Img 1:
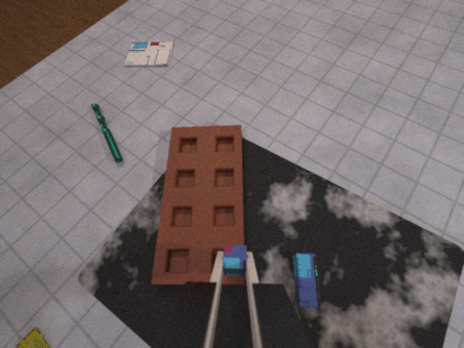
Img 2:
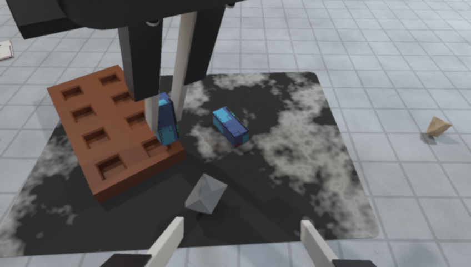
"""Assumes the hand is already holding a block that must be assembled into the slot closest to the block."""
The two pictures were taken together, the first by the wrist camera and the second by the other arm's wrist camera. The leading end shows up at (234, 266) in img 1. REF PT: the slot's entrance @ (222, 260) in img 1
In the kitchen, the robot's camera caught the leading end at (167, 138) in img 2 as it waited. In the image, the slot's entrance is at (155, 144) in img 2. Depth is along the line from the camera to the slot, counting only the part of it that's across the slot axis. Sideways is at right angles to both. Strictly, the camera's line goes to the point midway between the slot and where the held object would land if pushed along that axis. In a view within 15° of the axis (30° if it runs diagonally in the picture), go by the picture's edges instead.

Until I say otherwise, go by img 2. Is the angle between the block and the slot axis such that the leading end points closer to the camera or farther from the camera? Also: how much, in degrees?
4.6° closer
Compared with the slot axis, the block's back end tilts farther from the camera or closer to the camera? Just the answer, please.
farther
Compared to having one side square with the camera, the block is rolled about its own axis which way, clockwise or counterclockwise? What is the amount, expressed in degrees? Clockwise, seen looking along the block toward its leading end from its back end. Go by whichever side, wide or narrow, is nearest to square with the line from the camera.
16.3° counterclockwise
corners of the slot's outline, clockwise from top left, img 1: (212, 249), (233, 249), (233, 271), (212, 271)
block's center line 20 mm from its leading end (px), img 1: (234, 261)
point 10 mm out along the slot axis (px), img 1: (221, 258)
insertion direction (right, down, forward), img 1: [0.05, 0.41, 0.91]
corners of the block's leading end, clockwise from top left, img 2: (155, 136), (172, 129), (180, 139), (163, 146)
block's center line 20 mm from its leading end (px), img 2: (163, 119)
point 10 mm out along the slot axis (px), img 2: (153, 136)
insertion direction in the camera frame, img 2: [-0.01, 0.69, 0.73]
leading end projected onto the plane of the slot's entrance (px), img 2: (169, 143)
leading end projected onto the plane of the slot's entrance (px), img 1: (235, 266)
